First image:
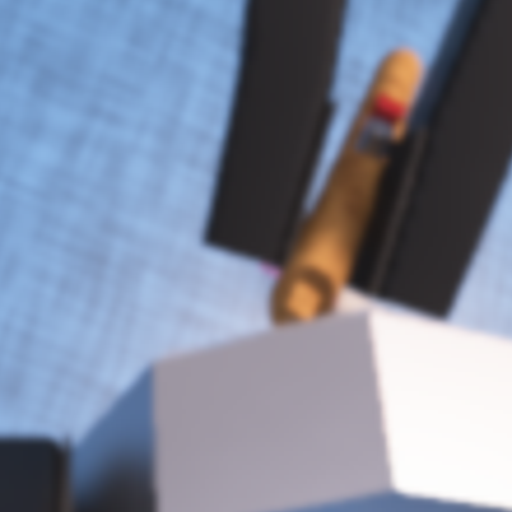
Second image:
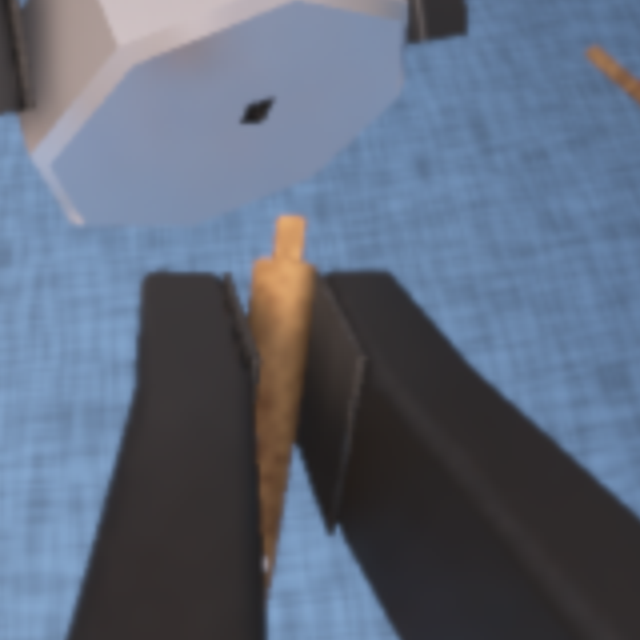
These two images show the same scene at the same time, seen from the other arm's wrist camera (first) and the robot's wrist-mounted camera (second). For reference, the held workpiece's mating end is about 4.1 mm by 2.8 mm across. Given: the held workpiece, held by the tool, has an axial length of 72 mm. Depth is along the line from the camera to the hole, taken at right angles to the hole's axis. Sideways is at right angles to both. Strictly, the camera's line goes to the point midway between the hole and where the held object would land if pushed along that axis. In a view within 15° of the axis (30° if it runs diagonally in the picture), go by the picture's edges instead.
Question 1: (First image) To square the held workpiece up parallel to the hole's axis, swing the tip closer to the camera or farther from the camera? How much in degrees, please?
28° farther

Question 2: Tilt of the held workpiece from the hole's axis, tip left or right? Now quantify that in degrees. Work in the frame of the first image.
16° left

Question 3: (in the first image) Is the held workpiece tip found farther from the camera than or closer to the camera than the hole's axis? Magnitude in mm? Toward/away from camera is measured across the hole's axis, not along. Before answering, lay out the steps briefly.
The first image: tip at (290, 327), hole at (307, 420)
The second image: tip at (291, 219), hole at (257, 112)
Let g be the gap along the axis, d the offset away from the first image's camera, and s the offset to the right in the first image
s ≈ -0.5 mm
In the first image it looks 9.1 mm out along the axis: 0.89 g - 0.46 d = 9.1
In the second image it looks 11.5 mm out along the axis: 0.88 g + 0.35 d - 0.31 s = 11.5
Solving: g = 11.7 mm, d = 2.9 mm
Answer: 2.9 mm farther
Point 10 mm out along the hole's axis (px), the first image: (296, 325)
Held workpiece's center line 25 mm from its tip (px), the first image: (339, 213)
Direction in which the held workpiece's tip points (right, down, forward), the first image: [-0.37, 0.42, -0.83]
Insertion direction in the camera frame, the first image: [0.00, 0.78, -0.63]
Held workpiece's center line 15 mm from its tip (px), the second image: (272, 364)
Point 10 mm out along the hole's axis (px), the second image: (294, 190)
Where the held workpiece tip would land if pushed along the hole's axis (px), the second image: (249, 127)
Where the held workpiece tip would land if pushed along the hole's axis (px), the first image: (302, 435)

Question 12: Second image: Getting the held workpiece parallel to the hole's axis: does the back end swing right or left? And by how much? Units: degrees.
31° right

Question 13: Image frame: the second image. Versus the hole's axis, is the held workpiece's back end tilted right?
No

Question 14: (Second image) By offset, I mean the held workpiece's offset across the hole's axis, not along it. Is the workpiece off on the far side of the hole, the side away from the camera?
Yes

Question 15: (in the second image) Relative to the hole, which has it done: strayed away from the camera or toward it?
away
